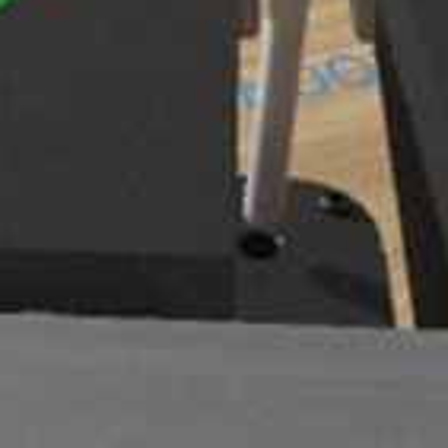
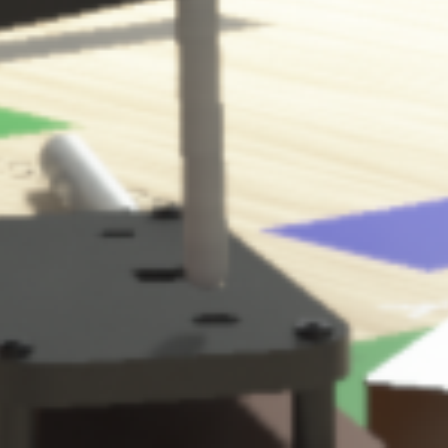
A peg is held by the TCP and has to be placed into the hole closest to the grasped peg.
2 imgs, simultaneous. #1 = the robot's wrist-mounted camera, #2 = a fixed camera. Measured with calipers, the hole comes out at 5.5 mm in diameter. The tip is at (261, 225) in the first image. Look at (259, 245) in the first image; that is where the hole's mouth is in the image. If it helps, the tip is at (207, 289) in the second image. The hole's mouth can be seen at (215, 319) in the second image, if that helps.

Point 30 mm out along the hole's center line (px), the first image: (269, 28)
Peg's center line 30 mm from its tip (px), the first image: (287, 13)
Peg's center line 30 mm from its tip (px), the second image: (197, 22)
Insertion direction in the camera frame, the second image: [0.01, 1.00, 0.02]
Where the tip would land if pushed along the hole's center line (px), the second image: (208, 320)
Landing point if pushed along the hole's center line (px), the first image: (260, 249)

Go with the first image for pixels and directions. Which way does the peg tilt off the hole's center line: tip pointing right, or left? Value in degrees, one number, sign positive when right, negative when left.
-4

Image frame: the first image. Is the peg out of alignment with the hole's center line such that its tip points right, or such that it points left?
Left

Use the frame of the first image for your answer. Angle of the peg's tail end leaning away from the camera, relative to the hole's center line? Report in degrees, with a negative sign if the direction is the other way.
-3

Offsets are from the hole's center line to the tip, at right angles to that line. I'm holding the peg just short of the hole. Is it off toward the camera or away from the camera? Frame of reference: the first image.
It's off toward the camera.

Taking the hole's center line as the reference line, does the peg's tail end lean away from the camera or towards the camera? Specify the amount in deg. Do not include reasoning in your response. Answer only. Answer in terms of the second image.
Towards, 4 deg

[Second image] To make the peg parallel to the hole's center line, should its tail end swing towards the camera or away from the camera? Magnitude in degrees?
Away, 4 deg
